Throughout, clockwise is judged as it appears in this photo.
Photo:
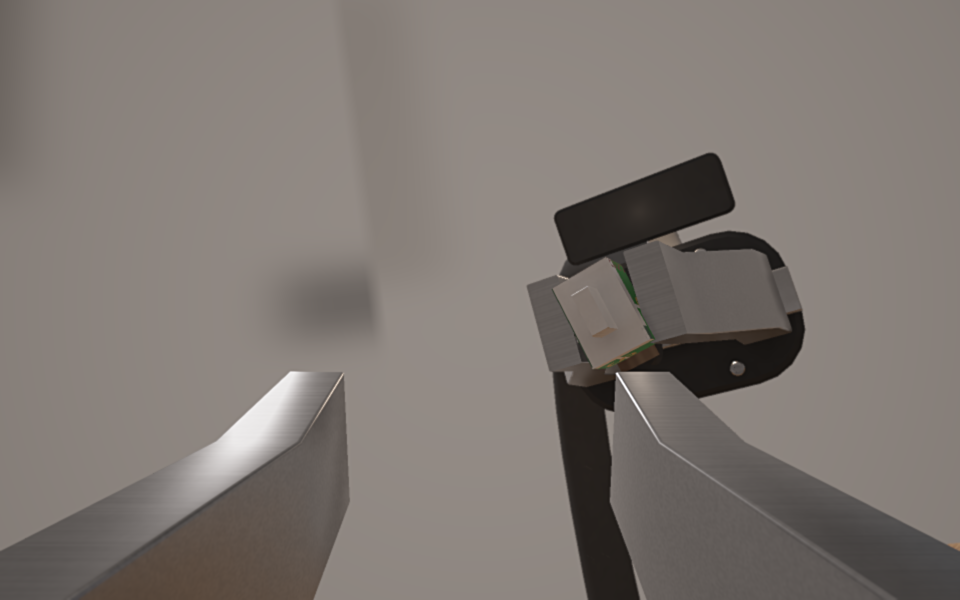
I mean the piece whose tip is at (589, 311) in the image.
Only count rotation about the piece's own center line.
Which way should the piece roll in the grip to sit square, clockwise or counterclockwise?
clockwise

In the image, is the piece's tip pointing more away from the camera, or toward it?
toward

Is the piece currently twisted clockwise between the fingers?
no
